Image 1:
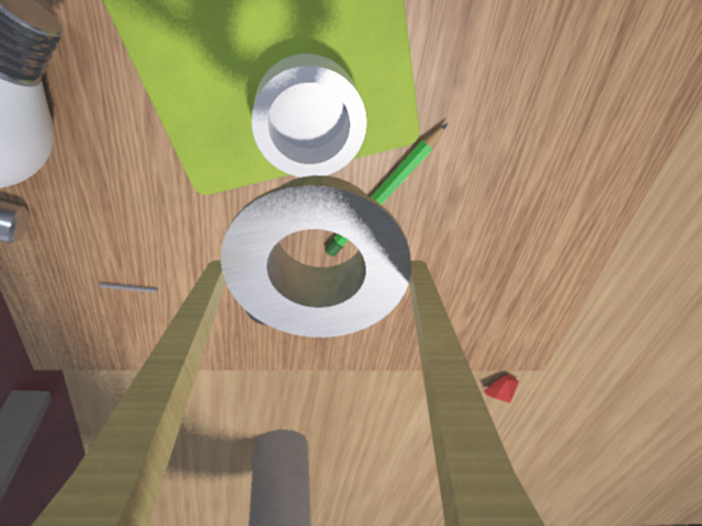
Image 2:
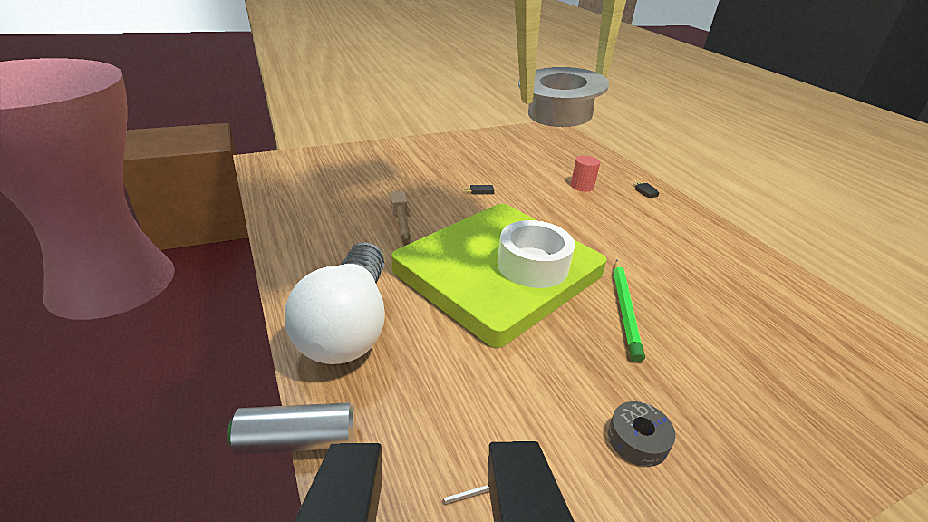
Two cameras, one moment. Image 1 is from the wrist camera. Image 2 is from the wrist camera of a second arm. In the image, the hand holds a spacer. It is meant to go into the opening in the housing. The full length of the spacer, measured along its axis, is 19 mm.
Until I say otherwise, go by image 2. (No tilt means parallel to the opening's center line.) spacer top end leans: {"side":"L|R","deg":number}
{"side":"L","deg":4.6}
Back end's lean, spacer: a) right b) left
b
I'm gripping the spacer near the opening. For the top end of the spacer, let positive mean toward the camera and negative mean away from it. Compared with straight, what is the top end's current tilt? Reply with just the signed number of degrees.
4.2
